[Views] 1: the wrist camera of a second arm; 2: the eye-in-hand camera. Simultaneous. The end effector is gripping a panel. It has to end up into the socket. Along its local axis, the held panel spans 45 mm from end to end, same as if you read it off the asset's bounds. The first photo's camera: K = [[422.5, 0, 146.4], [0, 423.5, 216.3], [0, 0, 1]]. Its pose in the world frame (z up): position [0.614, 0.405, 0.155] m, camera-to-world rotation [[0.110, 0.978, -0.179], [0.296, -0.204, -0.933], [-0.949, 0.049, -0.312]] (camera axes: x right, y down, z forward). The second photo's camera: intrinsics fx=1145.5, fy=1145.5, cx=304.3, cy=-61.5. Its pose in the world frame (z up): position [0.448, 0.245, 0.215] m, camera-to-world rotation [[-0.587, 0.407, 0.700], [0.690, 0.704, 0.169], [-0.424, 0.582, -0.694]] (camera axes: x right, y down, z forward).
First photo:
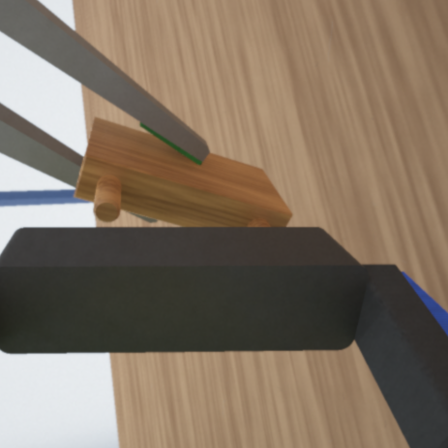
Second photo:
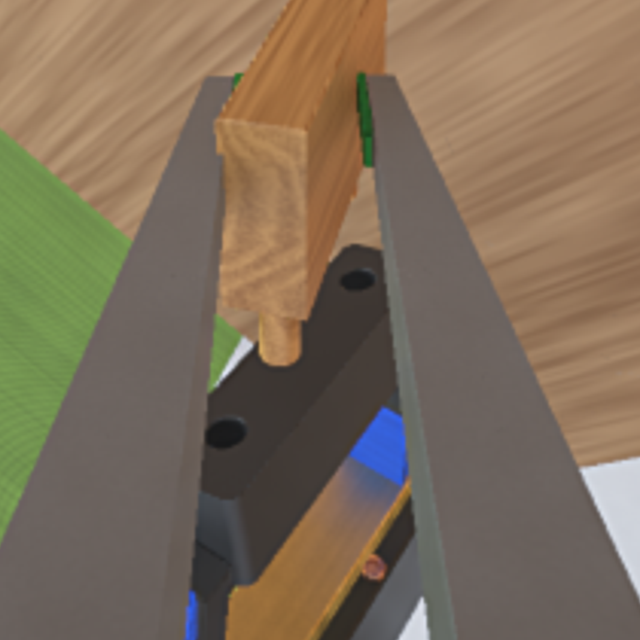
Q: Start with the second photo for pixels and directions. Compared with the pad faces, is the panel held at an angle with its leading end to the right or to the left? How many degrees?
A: 0.4° left
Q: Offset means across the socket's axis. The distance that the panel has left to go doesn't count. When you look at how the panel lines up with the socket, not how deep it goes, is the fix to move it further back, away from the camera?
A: No
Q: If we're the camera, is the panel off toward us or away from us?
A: away from us
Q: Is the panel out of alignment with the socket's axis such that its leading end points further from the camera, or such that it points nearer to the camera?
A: Further
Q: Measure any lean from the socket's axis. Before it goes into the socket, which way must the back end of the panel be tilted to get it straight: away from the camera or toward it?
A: The back end must be tilted 5.2° away from the camera.
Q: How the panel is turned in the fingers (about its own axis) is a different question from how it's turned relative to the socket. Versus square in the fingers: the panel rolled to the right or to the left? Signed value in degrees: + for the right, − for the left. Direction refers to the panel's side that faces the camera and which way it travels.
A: -15.0
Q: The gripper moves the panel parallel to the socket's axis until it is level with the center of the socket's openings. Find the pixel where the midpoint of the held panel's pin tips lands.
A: (322, 332)
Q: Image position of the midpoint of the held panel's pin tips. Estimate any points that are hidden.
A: (313, 267)
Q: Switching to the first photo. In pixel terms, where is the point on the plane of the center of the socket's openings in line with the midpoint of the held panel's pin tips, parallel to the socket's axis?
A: (201, 261)
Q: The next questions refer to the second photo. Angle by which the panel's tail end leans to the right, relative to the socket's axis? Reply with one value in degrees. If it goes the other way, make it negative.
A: 6.7
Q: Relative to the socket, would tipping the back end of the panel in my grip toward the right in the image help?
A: No
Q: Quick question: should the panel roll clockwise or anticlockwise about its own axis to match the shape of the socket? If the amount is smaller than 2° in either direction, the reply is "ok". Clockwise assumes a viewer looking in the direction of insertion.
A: Clockwise
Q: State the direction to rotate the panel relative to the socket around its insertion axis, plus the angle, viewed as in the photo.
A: clockwise, 17.4°
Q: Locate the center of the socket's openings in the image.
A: (297, 349)
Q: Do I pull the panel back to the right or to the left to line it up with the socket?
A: left
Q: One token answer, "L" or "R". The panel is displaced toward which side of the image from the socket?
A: R
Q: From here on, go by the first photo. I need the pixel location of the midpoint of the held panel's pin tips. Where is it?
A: (192, 235)
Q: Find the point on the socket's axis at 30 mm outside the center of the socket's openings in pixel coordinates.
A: (163, 215)
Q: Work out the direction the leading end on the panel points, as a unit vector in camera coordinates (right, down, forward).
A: [0.03, 0.50, -0.87]
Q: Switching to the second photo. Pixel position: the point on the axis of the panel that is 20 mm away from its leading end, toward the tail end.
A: (313, 164)
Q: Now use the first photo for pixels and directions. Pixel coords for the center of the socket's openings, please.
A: (173, 269)
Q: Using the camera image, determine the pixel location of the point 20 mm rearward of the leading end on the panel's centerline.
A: (183, 195)
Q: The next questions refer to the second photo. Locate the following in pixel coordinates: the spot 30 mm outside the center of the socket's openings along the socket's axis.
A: (272, 191)
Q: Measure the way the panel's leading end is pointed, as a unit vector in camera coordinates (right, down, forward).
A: [0.00, 0.92, 0.39]
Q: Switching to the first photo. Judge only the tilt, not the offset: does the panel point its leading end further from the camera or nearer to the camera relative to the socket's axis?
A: Further
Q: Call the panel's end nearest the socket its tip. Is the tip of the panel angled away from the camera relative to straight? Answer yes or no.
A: yes
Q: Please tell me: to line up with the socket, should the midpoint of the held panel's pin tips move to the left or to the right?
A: Left
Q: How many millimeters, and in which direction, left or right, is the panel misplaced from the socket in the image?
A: 6 mm, right
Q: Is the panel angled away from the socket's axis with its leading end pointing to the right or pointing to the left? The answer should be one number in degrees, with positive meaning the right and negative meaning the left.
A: -2.3
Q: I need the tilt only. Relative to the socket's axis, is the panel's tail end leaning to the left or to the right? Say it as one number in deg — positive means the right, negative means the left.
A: 2.3
